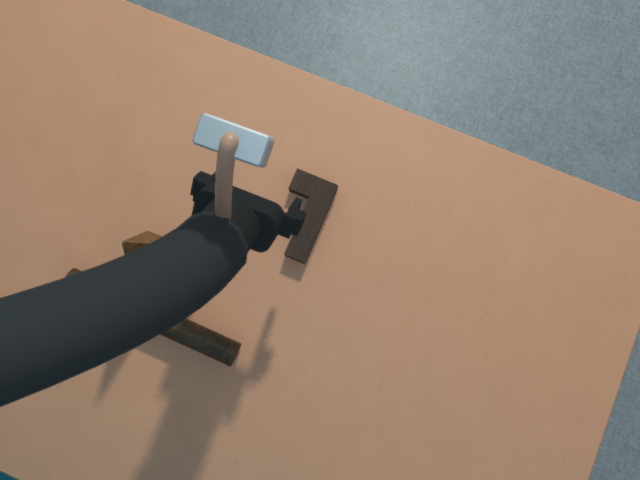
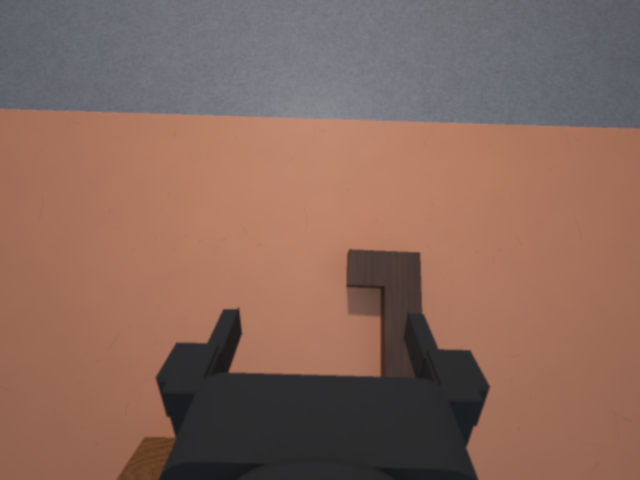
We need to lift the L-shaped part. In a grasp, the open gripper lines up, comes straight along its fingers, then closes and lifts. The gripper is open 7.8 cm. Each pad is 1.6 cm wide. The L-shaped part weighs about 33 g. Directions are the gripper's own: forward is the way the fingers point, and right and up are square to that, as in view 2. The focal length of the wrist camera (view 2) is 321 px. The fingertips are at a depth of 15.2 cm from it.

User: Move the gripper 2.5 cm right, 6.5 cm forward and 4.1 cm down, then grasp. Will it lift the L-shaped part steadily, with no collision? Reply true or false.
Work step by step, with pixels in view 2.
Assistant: Open fingertips: [304, 307] and [413, 310]
Their height above the table: 1.0 cm
Way in: a finger hits the L-shaped part at [418, 334].
Answer: false

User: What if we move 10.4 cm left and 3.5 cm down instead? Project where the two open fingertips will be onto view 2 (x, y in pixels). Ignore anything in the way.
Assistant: [50, 368] and [197, 372]

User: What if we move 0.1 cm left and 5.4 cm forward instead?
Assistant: [260, 264] and [384, 267]

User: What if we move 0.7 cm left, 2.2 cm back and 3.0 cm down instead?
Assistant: [219, 404] and [391, 409]

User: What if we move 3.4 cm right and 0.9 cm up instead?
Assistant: [313, 306] and [483, 311]

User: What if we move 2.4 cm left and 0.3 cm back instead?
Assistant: [188, 323] and [355, 327]

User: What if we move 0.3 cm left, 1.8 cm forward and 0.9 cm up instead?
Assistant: [242, 283] and [394, 287]

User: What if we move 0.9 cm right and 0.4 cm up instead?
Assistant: [258, 313] and [425, 318]

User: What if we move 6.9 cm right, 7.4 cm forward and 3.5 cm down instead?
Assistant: [365, 294] and [473, 297]
